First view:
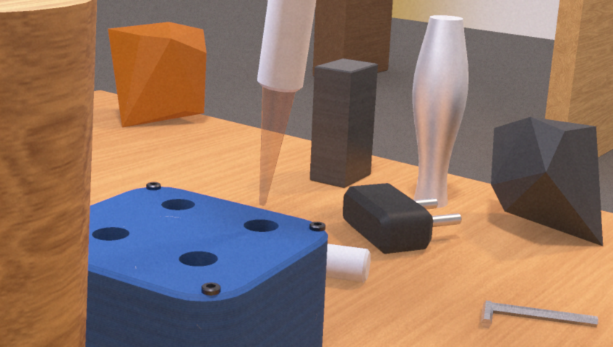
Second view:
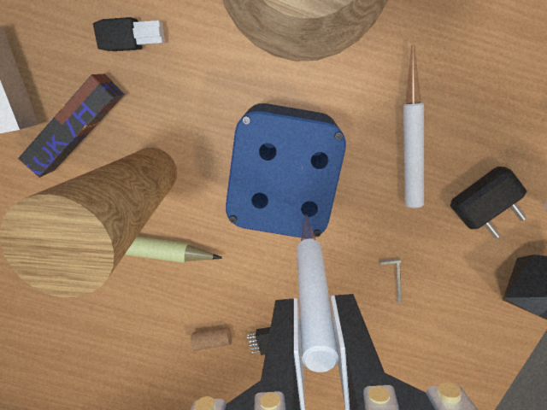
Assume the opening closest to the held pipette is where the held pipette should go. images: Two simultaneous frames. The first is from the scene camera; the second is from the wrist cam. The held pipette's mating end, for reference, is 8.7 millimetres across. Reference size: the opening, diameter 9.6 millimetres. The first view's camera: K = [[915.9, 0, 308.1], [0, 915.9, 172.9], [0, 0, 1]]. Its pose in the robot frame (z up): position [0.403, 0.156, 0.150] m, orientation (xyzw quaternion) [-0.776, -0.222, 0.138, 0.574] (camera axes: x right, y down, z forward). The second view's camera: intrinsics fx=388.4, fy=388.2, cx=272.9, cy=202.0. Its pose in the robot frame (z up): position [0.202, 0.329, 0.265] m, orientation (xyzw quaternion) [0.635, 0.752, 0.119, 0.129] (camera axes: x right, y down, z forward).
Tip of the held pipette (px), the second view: x=305, y=215
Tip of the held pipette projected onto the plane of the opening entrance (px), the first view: x=261, y=229
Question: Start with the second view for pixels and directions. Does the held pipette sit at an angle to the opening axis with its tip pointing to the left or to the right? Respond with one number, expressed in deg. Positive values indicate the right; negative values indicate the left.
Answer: 0
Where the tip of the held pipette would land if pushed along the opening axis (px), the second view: x=305, y=210
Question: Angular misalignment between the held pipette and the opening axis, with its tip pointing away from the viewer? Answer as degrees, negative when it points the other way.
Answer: -6
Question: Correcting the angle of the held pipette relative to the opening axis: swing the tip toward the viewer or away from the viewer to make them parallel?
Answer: Away
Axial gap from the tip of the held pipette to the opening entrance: 7.0 mm
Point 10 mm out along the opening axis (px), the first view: x=262, y=190
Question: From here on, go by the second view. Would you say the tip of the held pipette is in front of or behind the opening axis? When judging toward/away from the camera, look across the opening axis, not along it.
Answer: Behind
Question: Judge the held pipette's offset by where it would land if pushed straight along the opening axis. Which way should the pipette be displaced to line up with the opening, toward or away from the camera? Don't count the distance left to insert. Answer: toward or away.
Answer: toward
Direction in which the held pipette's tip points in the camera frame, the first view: [-0.15, 0.93, 0.32]
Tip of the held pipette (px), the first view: x=262, y=204
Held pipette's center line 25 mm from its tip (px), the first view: x=275, y=115
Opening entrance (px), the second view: x=309, y=209
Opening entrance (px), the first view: x=261, y=225
